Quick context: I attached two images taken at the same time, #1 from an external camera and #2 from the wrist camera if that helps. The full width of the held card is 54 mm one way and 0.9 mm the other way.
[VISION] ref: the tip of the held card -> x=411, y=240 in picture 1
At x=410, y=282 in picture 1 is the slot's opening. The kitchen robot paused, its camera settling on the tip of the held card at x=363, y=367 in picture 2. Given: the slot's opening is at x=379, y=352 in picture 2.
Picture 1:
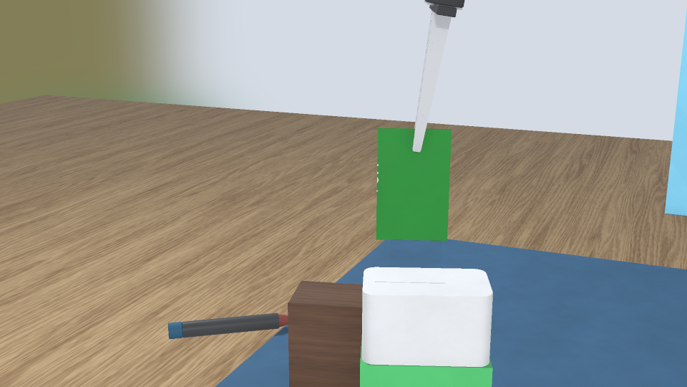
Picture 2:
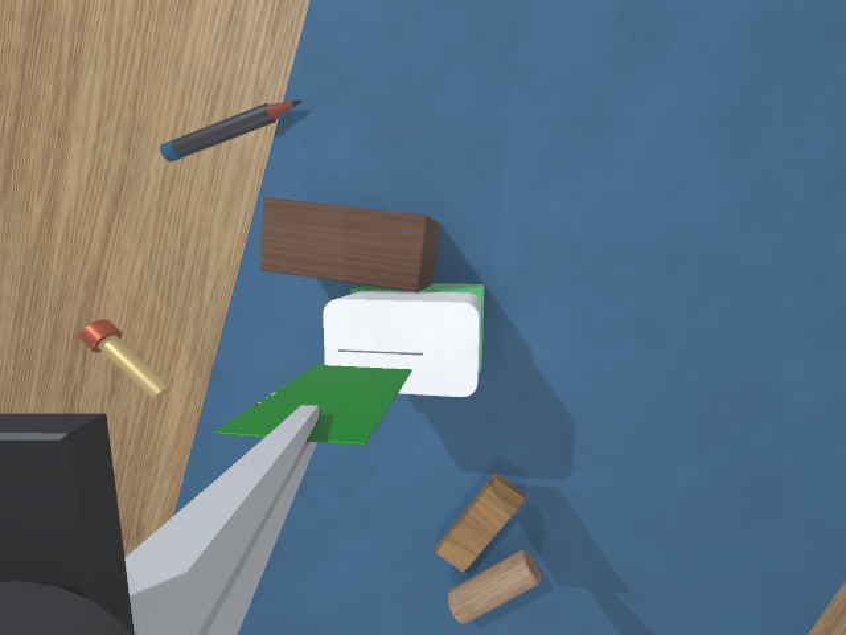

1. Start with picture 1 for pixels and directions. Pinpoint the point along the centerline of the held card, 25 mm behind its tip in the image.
x=412, y=208
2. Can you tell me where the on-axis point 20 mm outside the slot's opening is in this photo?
x=411, y=257
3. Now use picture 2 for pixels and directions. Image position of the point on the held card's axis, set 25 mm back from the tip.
x=347, y=382
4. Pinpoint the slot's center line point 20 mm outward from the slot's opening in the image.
x=370, y=360
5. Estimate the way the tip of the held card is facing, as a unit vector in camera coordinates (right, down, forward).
[0.16, -0.16, 0.98]
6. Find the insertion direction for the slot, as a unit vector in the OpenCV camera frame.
[0.16, -0.16, 0.97]
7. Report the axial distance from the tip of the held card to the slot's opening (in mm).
34.3
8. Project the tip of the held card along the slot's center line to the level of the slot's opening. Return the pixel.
x=379, y=352
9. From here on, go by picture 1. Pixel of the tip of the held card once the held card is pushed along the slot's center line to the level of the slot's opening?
x=410, y=282
